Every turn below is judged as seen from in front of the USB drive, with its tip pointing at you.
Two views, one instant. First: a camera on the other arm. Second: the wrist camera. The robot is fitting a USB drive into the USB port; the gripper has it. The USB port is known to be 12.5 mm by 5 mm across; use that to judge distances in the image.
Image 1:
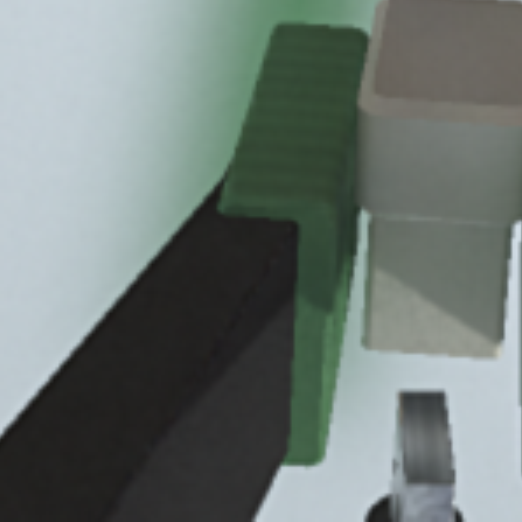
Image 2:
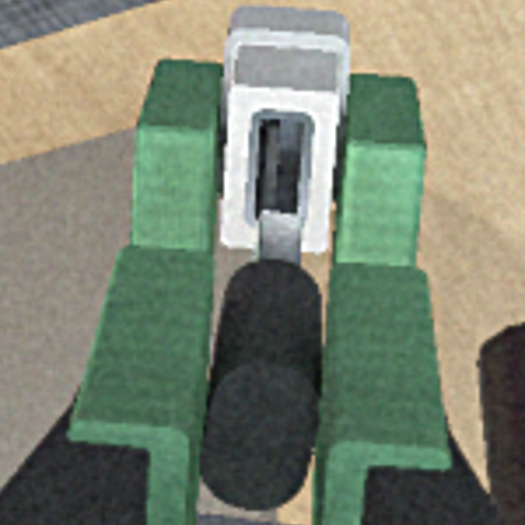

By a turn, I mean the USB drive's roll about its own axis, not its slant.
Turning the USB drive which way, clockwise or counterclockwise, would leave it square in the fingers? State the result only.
Clockwise
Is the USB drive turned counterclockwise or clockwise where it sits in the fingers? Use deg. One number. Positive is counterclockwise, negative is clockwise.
6.9
